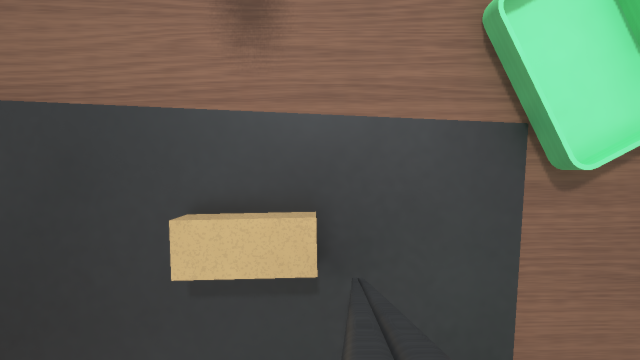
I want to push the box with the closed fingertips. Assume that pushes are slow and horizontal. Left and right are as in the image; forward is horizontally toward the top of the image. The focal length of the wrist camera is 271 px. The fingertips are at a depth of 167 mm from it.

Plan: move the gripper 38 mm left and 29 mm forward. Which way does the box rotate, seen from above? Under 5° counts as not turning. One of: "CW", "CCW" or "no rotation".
CCW

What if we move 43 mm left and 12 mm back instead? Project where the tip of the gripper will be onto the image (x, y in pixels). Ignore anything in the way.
(286, 304)

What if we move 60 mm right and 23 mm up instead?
(475, 302)
